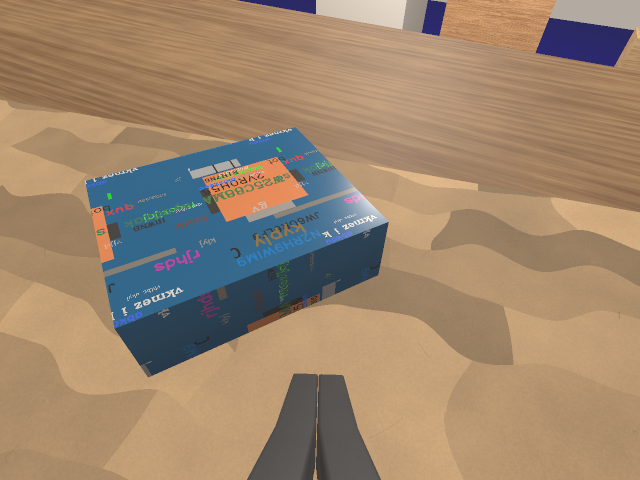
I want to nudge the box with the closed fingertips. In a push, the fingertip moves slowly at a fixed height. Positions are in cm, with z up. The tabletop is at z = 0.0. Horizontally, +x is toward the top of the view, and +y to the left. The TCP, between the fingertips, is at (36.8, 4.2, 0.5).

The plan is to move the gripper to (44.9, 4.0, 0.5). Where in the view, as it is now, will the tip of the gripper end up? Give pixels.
(322, 218)

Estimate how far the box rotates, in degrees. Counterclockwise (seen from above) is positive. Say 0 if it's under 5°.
36

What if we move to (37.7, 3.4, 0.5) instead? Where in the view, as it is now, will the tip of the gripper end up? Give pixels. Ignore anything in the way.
(342, 366)

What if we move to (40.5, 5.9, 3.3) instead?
(267, 244)

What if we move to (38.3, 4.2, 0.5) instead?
(318, 347)
